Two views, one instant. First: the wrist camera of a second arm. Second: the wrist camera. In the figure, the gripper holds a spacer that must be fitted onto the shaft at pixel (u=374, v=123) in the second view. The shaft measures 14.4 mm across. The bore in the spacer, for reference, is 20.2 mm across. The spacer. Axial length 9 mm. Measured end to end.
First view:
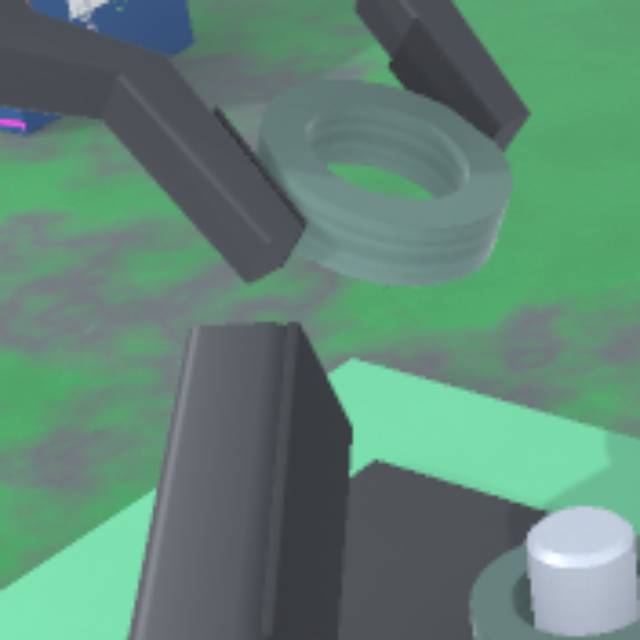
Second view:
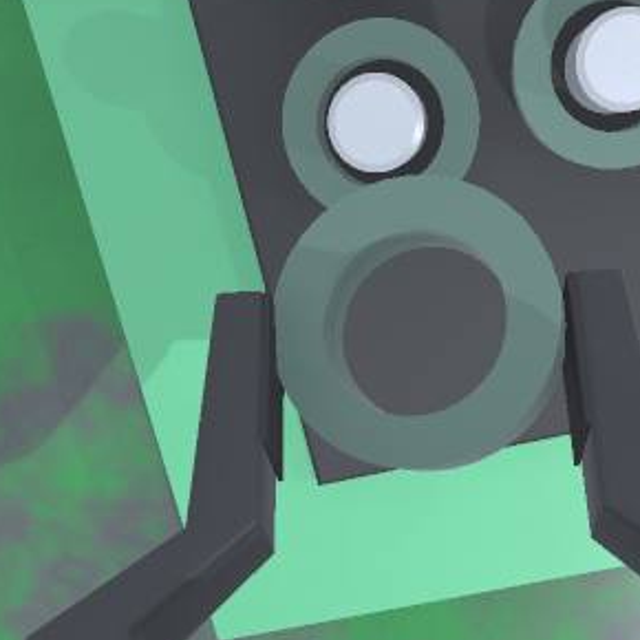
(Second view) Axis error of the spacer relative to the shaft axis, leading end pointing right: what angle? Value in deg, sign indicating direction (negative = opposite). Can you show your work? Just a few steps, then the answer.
Leading end at (427, 334)
10 mm back along its center line: (409, 319)
If it were straight, that would be at (425, 352)
The difference has a component of 16.4 px left
At about 9.58 px/mm, that's 16.4 / 9.58 = 1.7 mm
Its rear end leans asin(1.7 / 10) = 10° that way, so its leading end points right
So: 10
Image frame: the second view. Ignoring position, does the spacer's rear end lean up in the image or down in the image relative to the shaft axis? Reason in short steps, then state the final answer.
Leading end at (427, 334)
10 mm back along its center line: (409, 319)
If it were straight, that would be at (425, 352)
The difference has a component of 31.5 px up in the image
At about 9.43 px/mm, that's 31.5 / 9.43 = 3.3 mm
Its rear end leans asin(3.3 / 10) = 19° that way, so its leading end points down in the image
So: up
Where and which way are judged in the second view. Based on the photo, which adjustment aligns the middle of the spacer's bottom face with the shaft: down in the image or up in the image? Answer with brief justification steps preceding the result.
Leading end at (427, 334), shaft at (374, 123)
Gap along the axis ≈ 42.7 mm
Pushed straight on, it lands at (436, 281)
Its miss has a component of 158.1 px down in the image
Scale that way ≈ 6.76 px/mm
Offset = 158.1 / 6.76 = 23.4 mm
So: up
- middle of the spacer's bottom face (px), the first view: (372, 211)
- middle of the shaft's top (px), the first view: (579, 530)
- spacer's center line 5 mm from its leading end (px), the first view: (381, 178)
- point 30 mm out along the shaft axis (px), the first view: (561, 331)
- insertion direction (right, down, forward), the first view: [0.02, 0.83, 0.56]
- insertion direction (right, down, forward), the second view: [0.08, -0.27, 0.96]
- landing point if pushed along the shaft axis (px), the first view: (413, 497)
